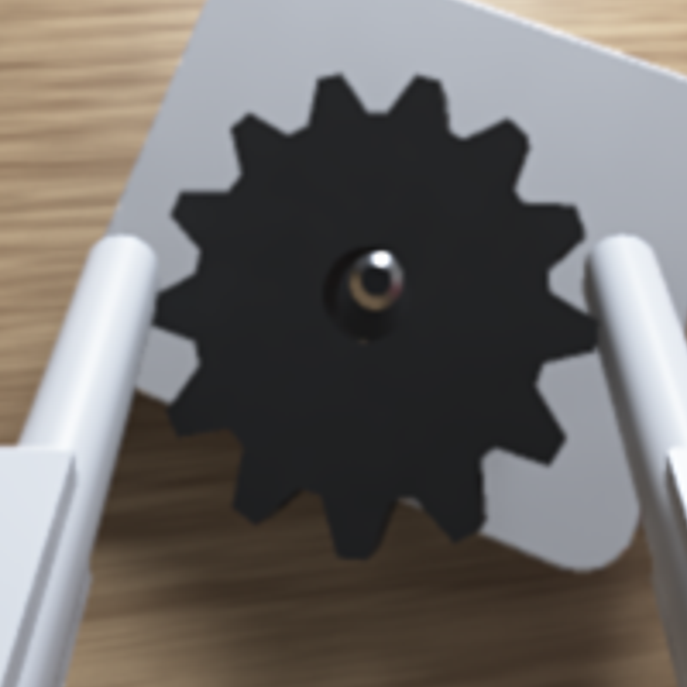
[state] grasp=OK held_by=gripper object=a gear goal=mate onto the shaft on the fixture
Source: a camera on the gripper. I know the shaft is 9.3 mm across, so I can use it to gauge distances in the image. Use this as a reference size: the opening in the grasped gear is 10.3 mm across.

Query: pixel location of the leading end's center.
(378, 297)

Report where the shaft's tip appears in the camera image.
(376, 280)

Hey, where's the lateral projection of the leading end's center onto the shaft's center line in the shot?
(378, 282)

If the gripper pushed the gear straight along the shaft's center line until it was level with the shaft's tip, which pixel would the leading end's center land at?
(376, 291)

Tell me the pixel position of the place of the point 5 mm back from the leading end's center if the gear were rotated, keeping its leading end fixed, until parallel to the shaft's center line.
(378, 298)

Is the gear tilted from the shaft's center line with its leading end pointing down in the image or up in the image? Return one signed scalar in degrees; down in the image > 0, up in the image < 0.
4

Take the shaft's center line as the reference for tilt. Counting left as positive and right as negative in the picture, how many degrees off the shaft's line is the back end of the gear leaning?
10°

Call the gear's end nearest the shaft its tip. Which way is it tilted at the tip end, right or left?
right

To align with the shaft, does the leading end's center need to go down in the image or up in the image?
up

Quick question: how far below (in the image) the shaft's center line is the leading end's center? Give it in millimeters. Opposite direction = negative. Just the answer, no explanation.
1.8
